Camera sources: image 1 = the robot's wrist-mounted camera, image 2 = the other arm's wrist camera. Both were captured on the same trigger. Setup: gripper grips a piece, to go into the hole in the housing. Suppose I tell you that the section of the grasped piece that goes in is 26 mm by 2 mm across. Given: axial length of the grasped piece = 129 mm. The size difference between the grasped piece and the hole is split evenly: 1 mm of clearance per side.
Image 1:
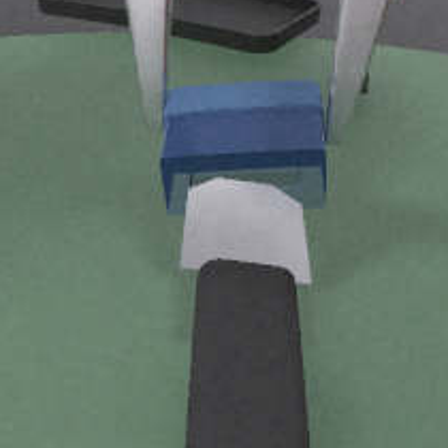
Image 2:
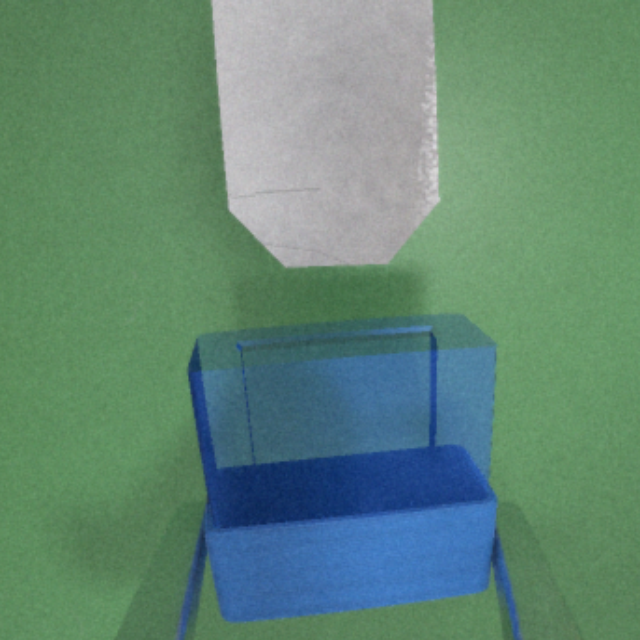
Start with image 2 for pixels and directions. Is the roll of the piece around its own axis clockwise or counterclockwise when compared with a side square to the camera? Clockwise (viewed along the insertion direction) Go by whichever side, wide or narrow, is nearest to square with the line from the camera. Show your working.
Across its tip, its midline runs from [286, 266] to [387, 263]
Square to the camera, that would run from [285, 268] to [387, 261]
So it's rolled about 7° clockwise
Answer: Clockwise

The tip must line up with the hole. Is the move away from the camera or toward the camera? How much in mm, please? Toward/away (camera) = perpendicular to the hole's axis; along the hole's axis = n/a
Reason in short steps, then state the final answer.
Image 2: tip at [336, 264], hole at [338, 337]
Image 1: tip at [244, 183], hole at [244, 182]
Let g be the gap along the axis, d the offset away from image 2's camera, and s the offset to the right in image 2
s ≈ 0.2 mm
In image 2 it looks 9.4 mm out along the axis: 0.96 g + 0.29 d = 9.4
In image 1 it looks 0.2 mm out along the axis: 0.52 g + 0.86 d - 0.03 s = 0.2
Solving: g = 11.9 mm, d = -7.0 mm
Answer: Away, 7.0 mm

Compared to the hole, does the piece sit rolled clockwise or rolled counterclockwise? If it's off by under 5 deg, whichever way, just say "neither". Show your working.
Across its tip, its midline runs from [286, 266] to [387, 263]
Matched to the hole, that would run from [285, 269] to [386, 260]
So it's rolled about 13° clockwise
Answer: Clockwise

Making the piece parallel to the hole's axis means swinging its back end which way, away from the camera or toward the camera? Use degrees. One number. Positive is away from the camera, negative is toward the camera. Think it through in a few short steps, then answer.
Tip at [336, 264]
30 mm back along its center line: [322, 29]
If it were straight, that would be at [324, 30]
The difference has a component of 1.5 px toward the camera
At about 1.45 px/mm, that's 1.5 / 1.45 = 1.0 mm
Its back end leans asin(1.0 / 30) = 2° that way, so its tip points away from the camera
Answer: 2
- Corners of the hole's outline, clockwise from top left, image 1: [189, 179], [299, 173], [299, 186], [191, 192]
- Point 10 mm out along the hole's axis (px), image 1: [244, 203]
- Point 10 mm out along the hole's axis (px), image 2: [335, 269]
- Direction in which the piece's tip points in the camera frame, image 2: [0.05, 0.87, 0.48]
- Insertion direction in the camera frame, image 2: [0.04, 0.89, 0.45]
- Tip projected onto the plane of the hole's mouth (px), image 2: [341, 353]
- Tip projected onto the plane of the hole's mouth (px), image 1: [244, 159]
